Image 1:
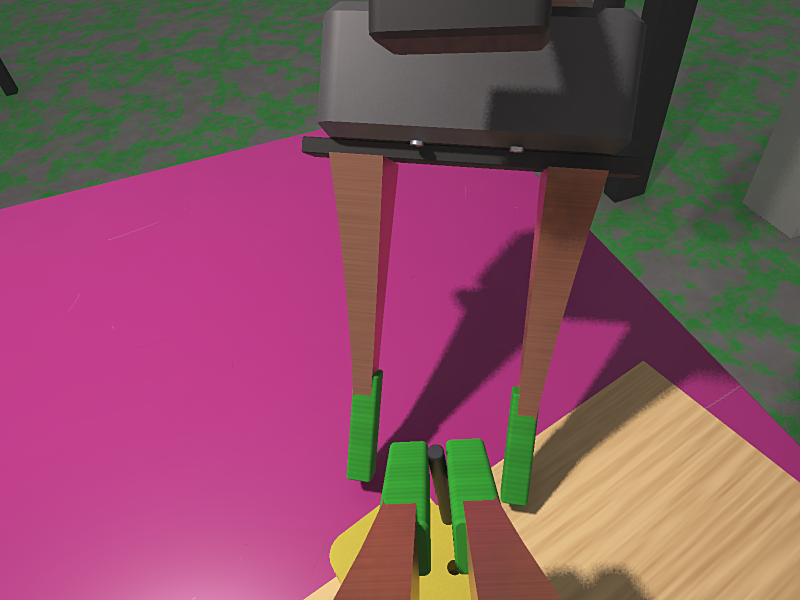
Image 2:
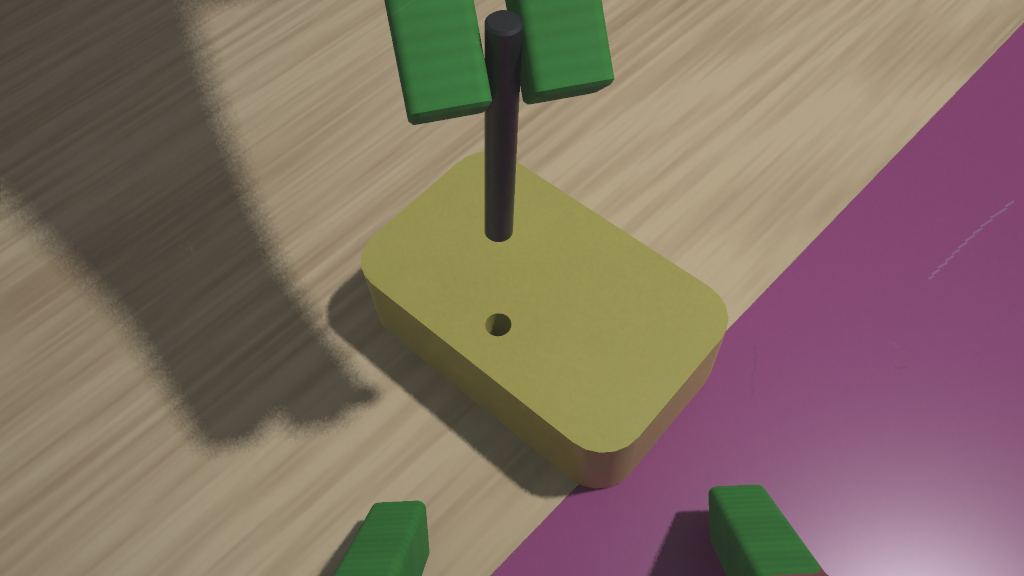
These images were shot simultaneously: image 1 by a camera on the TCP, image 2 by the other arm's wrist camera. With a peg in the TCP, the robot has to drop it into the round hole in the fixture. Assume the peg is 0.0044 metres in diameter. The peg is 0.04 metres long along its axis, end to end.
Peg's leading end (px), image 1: (448, 518)
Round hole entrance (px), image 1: (454, 567)
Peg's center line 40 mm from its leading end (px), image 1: (435, 451)
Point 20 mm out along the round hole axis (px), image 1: (453, 544)
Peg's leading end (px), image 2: (498, 231)
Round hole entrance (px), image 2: (498, 324)
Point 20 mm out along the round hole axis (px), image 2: (492, 266)
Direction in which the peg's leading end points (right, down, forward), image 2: [-0.03, 0.54, 0.84]
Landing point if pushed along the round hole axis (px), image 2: (507, 335)
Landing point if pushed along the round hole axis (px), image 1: (450, 559)
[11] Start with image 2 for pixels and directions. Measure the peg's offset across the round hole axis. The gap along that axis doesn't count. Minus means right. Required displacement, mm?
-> 1.6 mm
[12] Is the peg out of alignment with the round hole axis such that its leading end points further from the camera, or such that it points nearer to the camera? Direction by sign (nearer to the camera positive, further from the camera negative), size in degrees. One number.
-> 1
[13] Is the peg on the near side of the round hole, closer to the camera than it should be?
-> Yes
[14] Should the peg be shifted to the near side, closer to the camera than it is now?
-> No
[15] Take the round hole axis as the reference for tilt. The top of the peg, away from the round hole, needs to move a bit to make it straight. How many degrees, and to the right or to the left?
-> 4° to the left
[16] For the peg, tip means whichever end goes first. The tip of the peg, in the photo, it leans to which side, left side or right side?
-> left
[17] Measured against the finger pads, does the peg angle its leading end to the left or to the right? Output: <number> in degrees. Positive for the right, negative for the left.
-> -4
